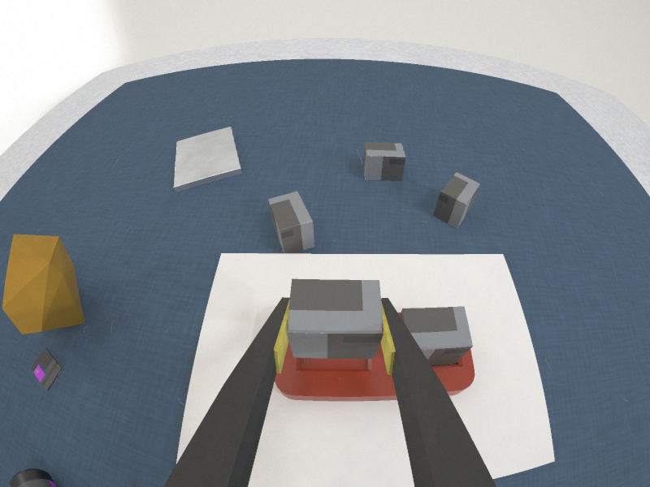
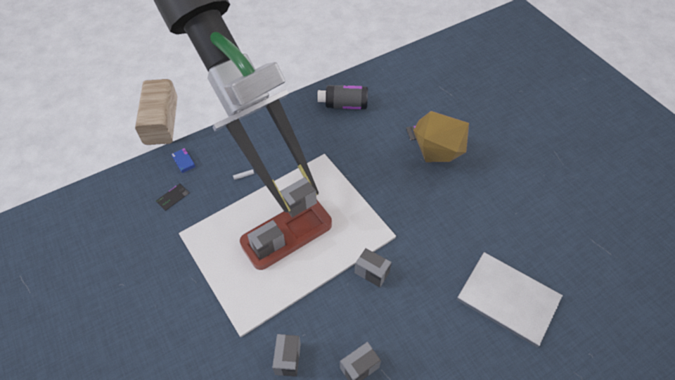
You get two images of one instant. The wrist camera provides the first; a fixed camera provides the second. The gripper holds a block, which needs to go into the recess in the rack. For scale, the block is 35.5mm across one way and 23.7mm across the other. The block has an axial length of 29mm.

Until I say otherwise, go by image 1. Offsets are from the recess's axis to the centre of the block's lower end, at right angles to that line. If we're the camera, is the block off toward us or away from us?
toward us

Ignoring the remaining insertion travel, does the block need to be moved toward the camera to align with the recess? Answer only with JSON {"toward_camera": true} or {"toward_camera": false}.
{"toward_camera": false}

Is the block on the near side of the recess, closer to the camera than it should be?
Yes
